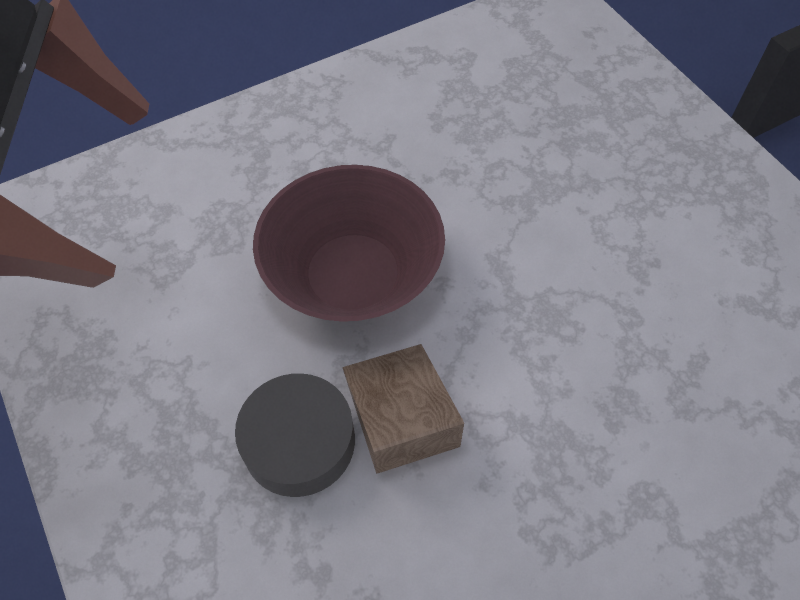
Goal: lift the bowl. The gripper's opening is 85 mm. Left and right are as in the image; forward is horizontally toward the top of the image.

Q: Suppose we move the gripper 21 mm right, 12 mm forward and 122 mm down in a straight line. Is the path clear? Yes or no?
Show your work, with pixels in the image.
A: Path of the gripper's tip: (124, 190) to (231, 308)
Height above the table: 189 mm to 66 mm
Nothing is in the way.
Answer: Yes
